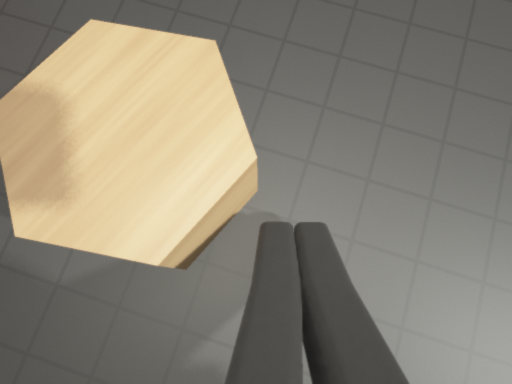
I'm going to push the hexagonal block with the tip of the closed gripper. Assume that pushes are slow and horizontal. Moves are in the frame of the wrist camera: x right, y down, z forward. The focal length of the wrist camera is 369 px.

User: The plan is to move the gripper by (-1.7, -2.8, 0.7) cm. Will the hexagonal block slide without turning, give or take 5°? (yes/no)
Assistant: no

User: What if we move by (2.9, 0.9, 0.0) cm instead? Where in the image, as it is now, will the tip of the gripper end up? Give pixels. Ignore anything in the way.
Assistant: (388, 275)

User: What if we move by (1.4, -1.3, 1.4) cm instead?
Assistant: (329, 201)
